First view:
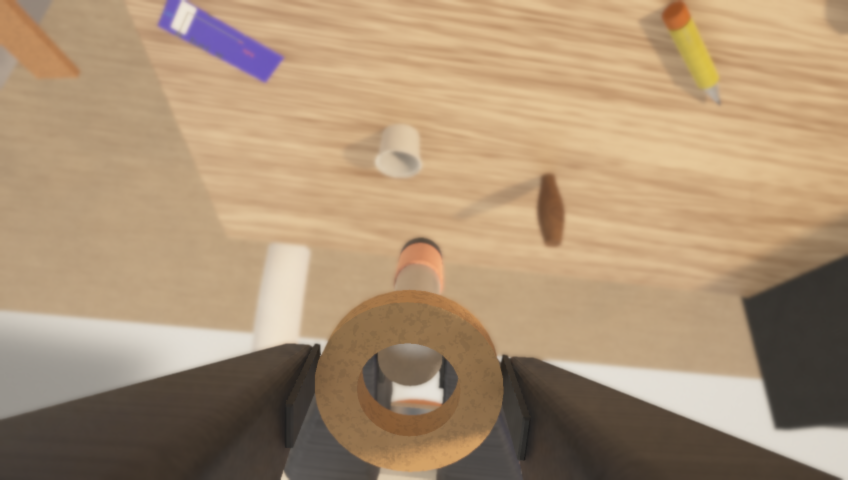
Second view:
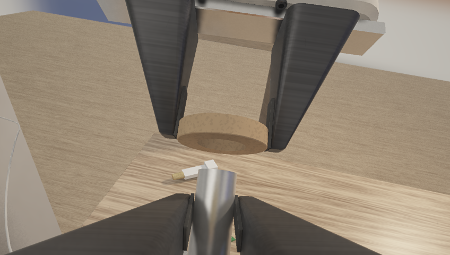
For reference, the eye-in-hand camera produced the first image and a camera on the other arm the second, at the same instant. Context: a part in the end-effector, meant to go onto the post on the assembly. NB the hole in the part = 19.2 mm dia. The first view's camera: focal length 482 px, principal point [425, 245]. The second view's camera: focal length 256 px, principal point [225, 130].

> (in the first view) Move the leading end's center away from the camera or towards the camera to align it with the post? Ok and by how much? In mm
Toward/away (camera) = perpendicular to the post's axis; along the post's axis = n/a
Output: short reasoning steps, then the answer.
The first view: leading end at [410, 372], post at [409, 357]
The second view: leading end at [221, 145], post at [217, 171]
Let g be the gap along the axis, d the offset away from the first view's camera, and s the offset to the right in the first view
s ≈ 0.5 mm
In the first view it looks 2.8 mm out along the axis: 0.47 g + 0.89 d = 2.8
In the second view it looks 10.2 mm out along the axis: 0.99 g + 0.12 d = 10.2
Solving: g = 10.6 mm, d = -2.5 mm
Final answer: 2.5 mm away
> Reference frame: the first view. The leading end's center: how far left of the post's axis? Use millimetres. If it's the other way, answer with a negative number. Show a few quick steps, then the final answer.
Leading end at [410, 372], post at [409, 357]
Gap along the axis ≈ 10.6 mm
Pushed straight on, it lands at [413, 348]
Its miss has a component of 2.0 px right
Scale that way ≈ 4.54 px/mm
Offset = 2.0 / 4.54 = 0.4 mm
Final answer: -0.4
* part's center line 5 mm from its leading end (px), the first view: [409, 385]
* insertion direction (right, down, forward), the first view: [0.02, -0.25, 0.97]
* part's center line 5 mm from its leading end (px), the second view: [223, 133]
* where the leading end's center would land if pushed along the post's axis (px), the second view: [219, 172]
